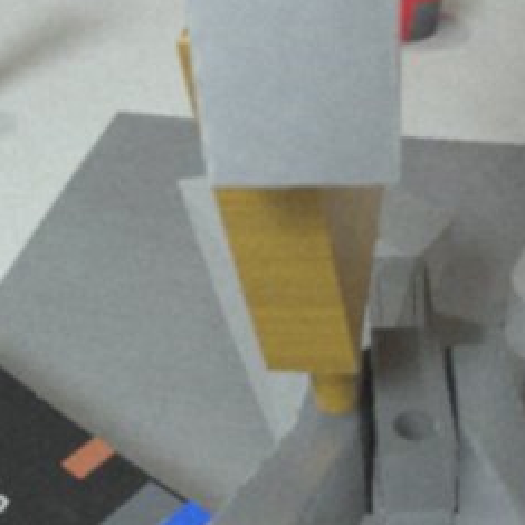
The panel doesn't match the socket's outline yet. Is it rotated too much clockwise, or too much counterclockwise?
It's rotated too much clockwise.

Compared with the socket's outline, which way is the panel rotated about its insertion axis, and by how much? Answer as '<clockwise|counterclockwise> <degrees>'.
clockwise 9

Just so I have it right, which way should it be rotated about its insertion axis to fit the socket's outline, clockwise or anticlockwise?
Anticlockwise

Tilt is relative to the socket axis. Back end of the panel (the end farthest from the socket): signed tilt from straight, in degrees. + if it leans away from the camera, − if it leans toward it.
-5°

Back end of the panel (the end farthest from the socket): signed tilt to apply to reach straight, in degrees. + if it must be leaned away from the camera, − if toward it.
5°

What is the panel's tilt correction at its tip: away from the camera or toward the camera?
The tip needs 5° toward the camera.

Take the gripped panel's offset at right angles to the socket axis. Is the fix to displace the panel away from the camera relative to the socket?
No

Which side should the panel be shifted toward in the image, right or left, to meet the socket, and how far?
Right, 7.6 mm

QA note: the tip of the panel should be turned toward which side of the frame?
Left
